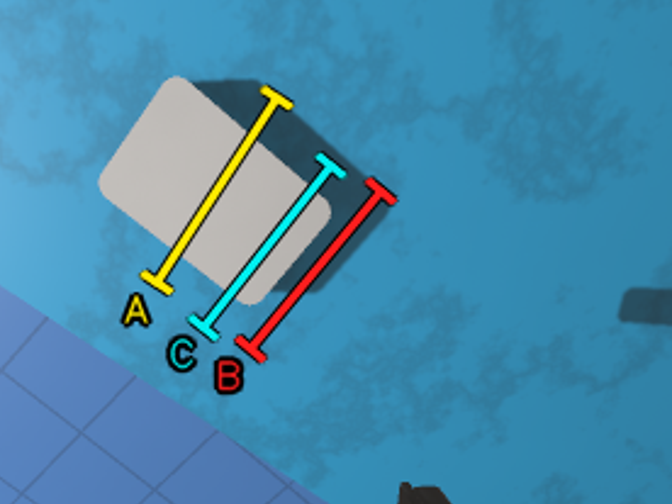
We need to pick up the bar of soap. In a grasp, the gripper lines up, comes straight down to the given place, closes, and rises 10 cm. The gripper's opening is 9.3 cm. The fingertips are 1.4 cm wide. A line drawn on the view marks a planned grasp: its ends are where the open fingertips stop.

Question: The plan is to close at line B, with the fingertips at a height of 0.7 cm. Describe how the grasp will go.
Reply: The fingers miss it, and close on air.
